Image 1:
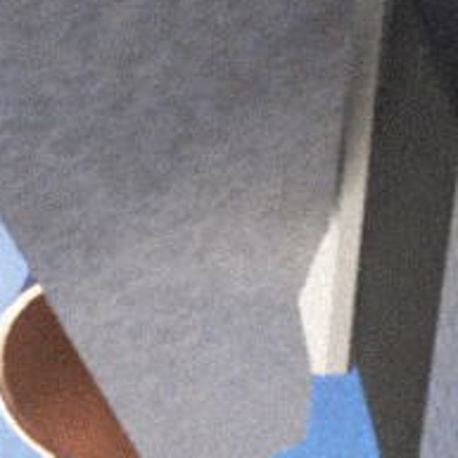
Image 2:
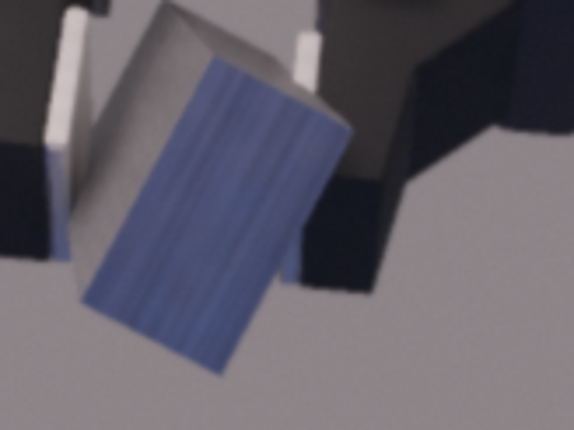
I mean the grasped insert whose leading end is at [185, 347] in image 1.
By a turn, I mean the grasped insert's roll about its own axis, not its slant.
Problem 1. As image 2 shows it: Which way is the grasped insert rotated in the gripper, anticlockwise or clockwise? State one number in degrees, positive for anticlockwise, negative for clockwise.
-22.7
